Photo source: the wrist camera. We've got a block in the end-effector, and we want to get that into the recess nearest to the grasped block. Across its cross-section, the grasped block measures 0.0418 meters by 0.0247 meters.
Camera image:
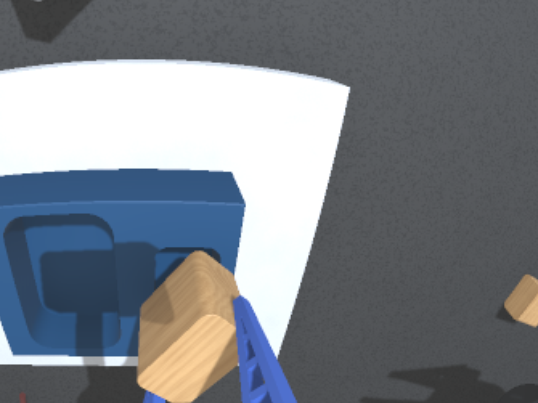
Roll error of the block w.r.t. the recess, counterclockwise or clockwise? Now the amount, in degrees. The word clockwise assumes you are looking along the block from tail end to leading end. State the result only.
clockwise, 38°
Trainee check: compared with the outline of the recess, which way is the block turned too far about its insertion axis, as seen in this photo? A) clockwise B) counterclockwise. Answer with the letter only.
A
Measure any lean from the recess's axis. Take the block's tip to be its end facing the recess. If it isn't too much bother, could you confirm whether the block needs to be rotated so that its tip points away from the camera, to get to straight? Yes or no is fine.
No
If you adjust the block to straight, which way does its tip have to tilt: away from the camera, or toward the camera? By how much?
Toward the camera, 5 degrees
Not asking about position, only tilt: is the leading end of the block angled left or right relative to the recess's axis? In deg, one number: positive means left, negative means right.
1
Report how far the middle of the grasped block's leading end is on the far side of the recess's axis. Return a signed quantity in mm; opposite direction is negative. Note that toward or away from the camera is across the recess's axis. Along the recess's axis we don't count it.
-1.1
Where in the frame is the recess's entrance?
[185, 290]
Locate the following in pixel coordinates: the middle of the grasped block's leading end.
[186, 294]
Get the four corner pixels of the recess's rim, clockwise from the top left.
[154, 246], [222, 248], [212, 326], [154, 326]
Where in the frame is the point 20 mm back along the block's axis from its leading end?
[189, 321]
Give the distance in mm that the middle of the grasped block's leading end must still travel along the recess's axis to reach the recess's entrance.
4.9 mm
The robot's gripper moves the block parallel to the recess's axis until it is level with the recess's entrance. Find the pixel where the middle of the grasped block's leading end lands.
[186, 288]
